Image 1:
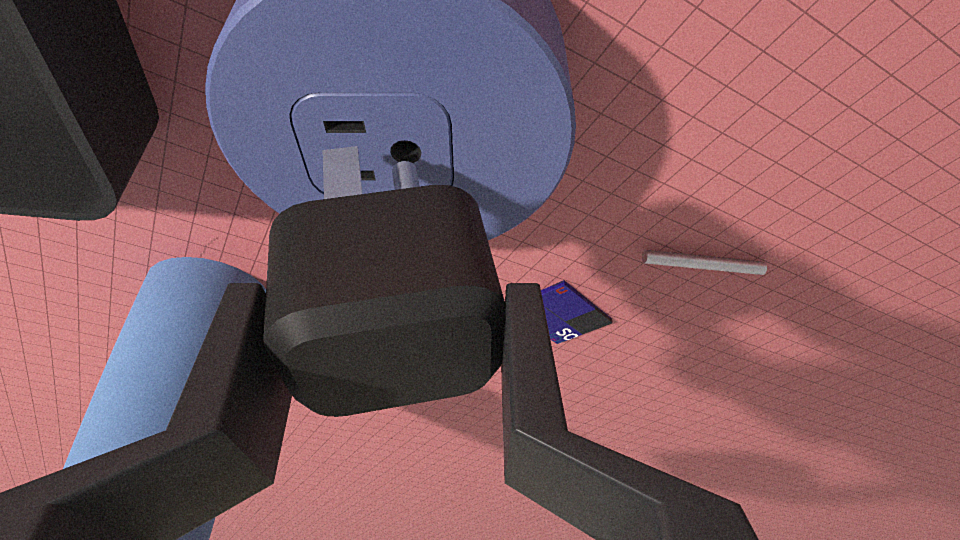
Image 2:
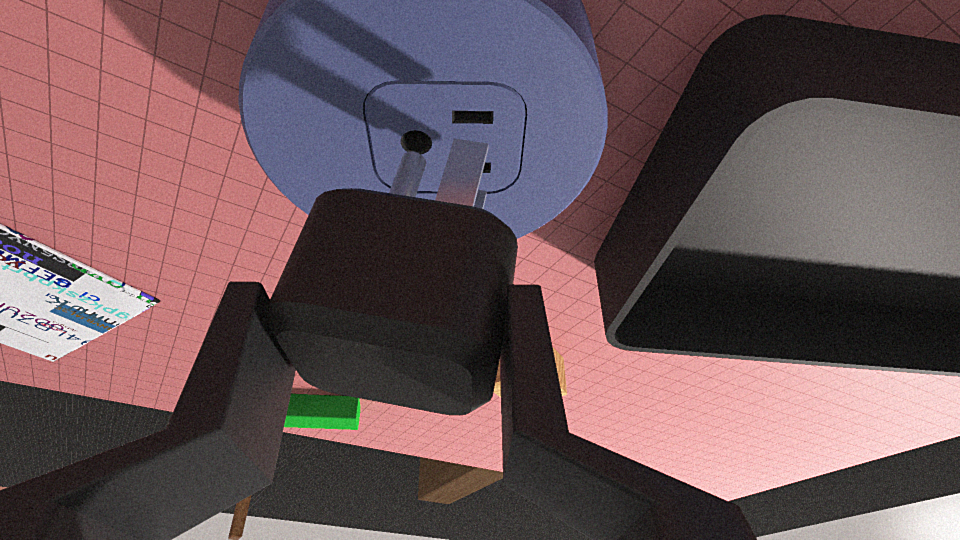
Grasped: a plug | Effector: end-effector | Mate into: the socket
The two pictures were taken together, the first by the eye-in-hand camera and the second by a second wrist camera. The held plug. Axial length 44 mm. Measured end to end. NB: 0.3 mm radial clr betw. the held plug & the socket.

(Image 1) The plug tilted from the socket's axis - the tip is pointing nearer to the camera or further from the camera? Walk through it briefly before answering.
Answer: If it were straight, the plug would be seen about 45° from end-on
It's seen about 40° from end-on
Its tail end leans 45 - 40 = 5° nearer to the camera, so its tip points further from the camera
Answer: further
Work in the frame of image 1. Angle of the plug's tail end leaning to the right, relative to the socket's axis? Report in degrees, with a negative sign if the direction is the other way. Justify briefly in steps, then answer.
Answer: Tip at [373, 173]
30 mm back along its center line: [387, 294]
If it were straight, that would be at [353, 303]
The difference has a component of 31.8 px to the right
At about 6.28 px/mm, that's 31.8 / 6.28 = 5.1 mm
Its tail end leans asin(5.1 / 30) = 10° that way, so its tip points to the left
Answer: +10
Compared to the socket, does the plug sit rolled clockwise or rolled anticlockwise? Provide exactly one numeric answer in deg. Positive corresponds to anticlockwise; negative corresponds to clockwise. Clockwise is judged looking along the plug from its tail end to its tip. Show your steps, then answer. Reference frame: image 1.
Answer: Across its tip, its midline runs from [330, 178] to [415, 167]
Matched to the socket, that would run from [330, 178] to [415, 167]
So it's rolled about 0°
Answer: 0
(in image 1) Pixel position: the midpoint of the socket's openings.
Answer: [376, 152]
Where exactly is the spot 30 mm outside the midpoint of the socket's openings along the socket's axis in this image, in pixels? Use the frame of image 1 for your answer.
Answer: [357, 273]
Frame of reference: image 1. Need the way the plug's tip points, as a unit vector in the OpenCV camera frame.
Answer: [-0.19, -0.76, 0.62]
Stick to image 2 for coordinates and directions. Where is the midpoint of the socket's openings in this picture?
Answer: [446, 143]
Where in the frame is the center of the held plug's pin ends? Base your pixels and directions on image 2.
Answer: [444, 163]
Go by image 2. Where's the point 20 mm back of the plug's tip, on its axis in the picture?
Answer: [419, 247]
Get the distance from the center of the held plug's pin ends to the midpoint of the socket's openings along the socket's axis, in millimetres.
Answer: 5.8
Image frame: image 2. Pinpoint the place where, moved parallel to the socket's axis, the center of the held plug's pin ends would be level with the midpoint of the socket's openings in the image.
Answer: [445, 142]
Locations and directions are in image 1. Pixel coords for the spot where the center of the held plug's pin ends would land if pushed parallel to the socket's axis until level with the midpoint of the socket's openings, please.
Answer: [376, 152]
